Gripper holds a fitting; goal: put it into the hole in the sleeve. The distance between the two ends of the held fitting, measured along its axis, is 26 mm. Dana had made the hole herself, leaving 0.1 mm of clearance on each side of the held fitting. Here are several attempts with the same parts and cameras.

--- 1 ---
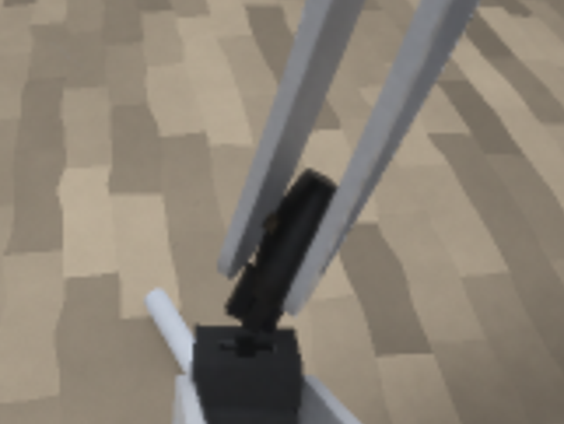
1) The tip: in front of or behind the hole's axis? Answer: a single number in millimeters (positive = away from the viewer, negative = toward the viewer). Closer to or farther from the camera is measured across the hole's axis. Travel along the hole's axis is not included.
0.1
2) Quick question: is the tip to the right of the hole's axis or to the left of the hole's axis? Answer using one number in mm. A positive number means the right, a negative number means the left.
0.0
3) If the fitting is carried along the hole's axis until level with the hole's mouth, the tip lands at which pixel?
[246, 345]

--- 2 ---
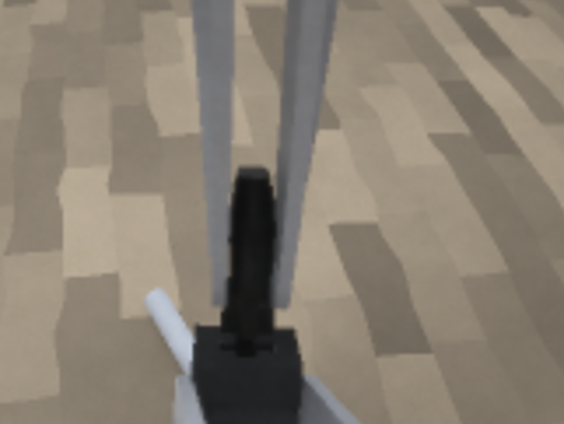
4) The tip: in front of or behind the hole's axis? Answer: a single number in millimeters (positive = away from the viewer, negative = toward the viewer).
0.0
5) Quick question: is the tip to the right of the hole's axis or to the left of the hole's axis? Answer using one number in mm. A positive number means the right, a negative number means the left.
0.0
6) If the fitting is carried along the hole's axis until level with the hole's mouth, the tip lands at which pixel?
[246, 345]

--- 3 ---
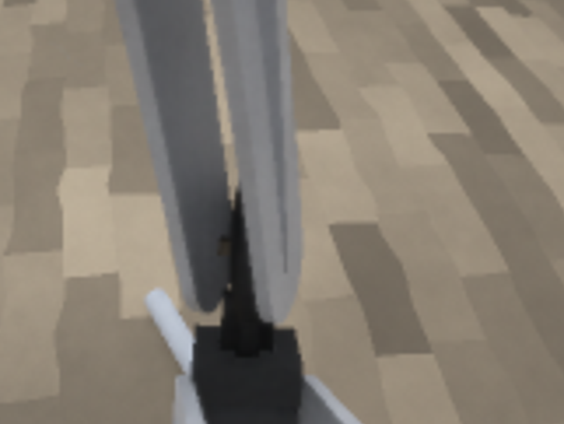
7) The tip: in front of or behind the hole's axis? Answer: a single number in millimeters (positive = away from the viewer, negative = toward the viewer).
0.0
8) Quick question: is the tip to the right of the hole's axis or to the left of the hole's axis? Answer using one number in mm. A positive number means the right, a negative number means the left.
0.0
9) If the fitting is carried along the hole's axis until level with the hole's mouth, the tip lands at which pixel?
[246, 345]

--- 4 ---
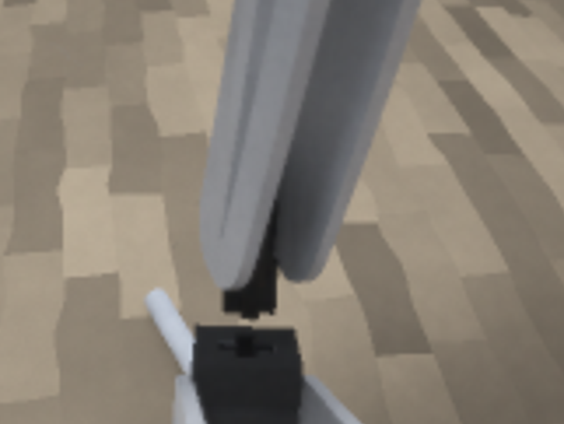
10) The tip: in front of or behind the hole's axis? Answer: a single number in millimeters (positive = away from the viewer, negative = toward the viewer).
-0.1
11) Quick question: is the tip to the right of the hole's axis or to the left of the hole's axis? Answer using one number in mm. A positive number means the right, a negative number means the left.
0.1
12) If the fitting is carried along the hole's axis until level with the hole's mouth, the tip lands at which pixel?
[246, 345]

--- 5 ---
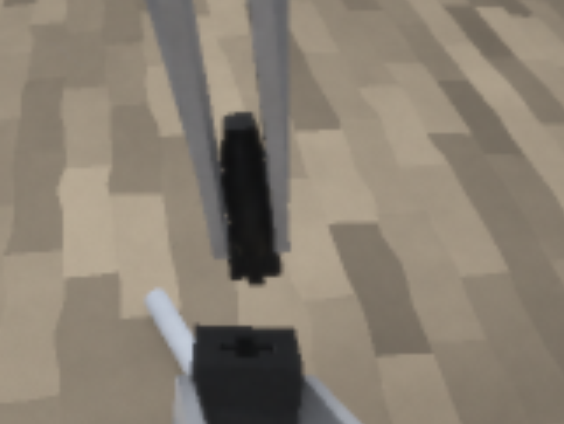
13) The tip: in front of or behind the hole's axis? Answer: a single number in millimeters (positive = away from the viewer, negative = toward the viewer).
4.9
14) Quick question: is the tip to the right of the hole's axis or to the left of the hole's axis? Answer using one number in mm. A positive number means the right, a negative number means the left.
1.0
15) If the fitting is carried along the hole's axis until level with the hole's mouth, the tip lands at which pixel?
[253, 334]

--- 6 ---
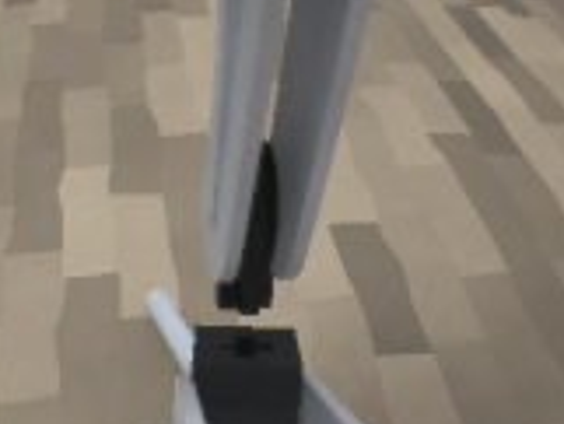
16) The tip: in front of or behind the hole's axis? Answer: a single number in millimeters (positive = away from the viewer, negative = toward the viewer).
-3.6
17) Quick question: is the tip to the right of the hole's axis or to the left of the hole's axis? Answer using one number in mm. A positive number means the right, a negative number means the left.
-0.8
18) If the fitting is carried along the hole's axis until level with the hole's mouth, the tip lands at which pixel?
[240, 354]
